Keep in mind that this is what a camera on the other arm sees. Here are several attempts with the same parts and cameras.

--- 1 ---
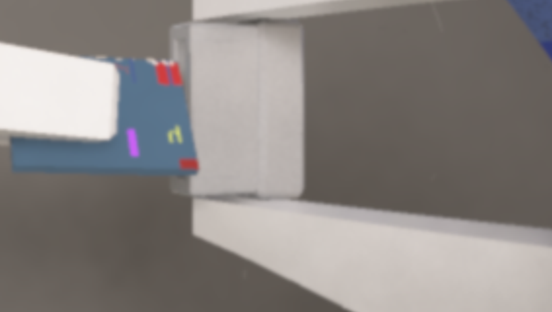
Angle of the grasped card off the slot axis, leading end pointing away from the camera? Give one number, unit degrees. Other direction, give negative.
-7
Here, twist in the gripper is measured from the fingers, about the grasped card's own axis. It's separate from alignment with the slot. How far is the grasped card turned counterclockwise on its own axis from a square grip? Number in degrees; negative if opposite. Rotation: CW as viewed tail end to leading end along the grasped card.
30
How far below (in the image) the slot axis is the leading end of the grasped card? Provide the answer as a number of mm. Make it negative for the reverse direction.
1
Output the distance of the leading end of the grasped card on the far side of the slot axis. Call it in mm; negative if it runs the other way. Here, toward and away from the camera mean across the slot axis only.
-6
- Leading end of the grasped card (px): (187, 116)
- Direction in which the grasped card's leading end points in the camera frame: [0.98, 0.04, 0.17]

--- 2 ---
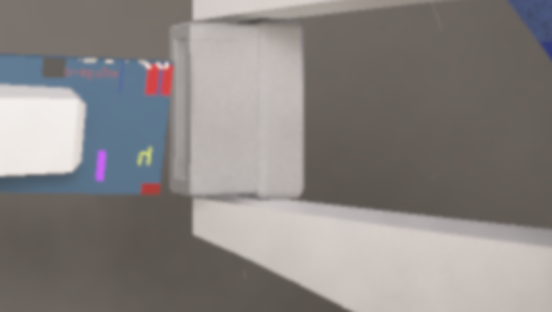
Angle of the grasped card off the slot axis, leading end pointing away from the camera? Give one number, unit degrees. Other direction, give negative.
-7
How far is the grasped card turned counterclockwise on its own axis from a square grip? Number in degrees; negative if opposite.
0
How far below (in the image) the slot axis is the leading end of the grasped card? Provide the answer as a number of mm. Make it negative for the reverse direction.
3
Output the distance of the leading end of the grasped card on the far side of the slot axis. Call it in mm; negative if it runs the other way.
-6
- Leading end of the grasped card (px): (165, 128)
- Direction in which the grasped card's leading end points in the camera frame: [0.98, 0.03, 0.17]

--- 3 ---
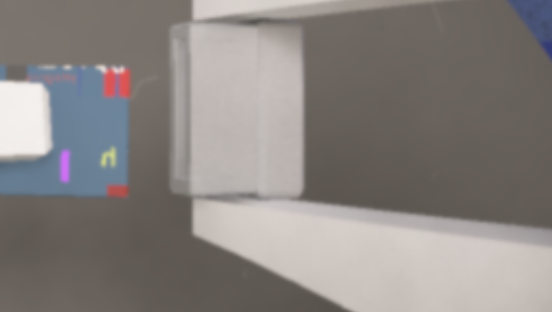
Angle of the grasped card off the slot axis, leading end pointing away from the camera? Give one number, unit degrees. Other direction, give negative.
-22
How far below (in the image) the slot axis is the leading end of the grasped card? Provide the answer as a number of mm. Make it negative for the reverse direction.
4
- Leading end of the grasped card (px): (128, 132)
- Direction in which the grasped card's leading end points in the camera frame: [1.00, 0.02, -0.09]

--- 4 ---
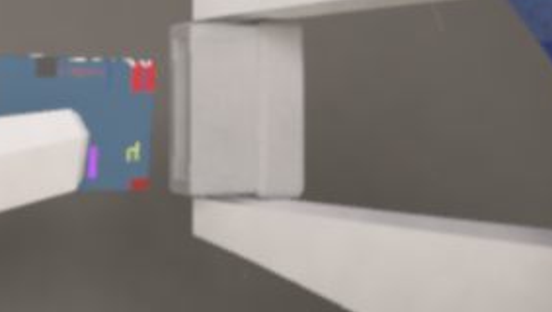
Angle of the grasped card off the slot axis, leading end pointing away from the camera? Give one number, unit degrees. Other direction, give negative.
0
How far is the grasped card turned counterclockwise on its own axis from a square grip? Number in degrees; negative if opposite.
30
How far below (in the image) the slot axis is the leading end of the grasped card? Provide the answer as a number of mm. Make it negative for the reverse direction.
3
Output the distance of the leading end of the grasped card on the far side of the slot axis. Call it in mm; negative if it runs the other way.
2
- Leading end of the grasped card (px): (150, 124)
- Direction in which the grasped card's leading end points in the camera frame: [0.95, 0.01, 0.30]

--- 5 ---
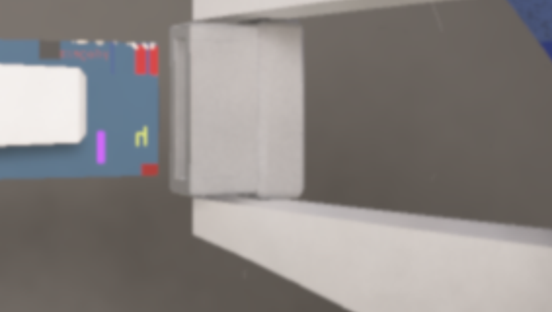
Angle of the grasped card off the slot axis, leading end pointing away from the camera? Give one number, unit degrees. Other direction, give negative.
0
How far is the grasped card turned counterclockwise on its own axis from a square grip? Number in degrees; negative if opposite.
0
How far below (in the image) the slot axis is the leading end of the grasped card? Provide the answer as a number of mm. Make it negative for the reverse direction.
0
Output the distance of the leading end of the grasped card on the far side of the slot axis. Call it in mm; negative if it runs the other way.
0
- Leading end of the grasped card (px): (156, 109)
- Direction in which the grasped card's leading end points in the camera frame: [0.95, 0.00, 0.30]

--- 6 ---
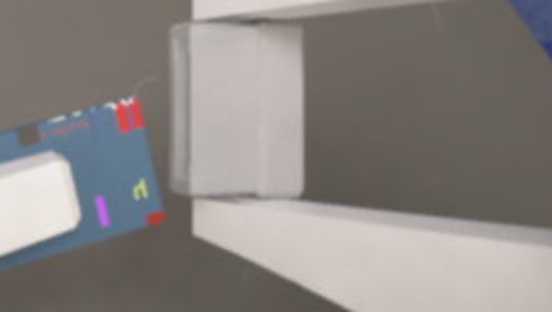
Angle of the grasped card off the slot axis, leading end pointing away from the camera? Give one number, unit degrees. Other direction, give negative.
-8
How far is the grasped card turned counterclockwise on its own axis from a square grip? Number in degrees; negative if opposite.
4
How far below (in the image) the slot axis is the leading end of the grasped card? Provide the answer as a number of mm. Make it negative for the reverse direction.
9
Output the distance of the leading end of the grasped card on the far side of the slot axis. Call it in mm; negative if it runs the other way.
1
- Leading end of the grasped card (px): (150, 158)
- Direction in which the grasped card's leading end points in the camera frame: [0.95, -0.26, 0.16]

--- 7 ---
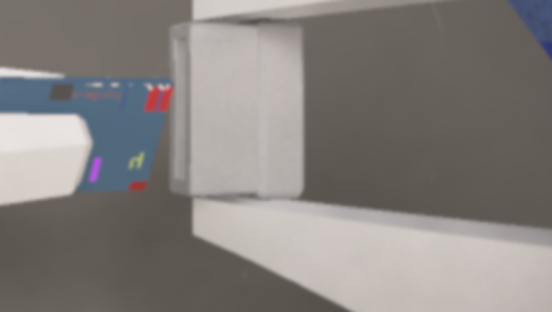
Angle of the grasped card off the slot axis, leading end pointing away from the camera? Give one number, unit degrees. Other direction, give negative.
0
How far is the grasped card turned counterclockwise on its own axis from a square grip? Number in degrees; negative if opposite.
8
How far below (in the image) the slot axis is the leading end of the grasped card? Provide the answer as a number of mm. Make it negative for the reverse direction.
5
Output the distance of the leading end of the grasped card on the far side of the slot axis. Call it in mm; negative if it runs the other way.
2
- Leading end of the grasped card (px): (157, 136)
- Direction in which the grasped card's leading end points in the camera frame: [0.95, 0.00, 0.30]

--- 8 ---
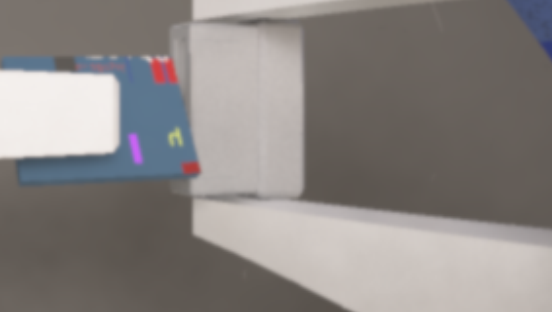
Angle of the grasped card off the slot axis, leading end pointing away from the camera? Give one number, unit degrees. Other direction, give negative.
-2
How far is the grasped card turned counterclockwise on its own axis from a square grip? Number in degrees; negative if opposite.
31
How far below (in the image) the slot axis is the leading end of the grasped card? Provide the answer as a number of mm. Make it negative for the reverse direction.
1
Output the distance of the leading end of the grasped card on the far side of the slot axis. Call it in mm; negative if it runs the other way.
-5
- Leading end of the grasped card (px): (184, 115)
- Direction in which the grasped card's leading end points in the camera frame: [0.96, -0.02, 0.27]
